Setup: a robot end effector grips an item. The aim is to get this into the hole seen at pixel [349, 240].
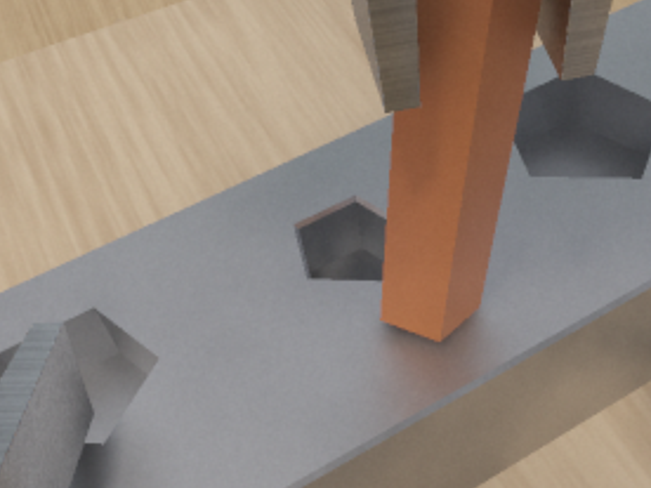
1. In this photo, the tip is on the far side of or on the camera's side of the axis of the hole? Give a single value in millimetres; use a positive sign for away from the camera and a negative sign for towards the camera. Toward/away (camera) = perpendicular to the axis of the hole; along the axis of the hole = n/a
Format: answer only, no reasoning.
-16

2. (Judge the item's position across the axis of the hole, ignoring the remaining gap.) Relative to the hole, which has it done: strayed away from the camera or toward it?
toward

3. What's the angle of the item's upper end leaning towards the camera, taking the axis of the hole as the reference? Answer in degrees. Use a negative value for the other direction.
-4

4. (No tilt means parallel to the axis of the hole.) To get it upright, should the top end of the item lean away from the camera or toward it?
toward

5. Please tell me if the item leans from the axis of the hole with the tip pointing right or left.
left

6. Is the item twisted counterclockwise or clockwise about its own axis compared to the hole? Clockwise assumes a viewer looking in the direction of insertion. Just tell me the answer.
clockwise
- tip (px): [426, 301]
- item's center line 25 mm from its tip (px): [441, 187]
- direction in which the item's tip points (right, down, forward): [-0.07, 0.60, 0.80]
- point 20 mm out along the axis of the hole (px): [337, 157]
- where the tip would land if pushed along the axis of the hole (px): [426, 305]
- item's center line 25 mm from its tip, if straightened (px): [422, 196]
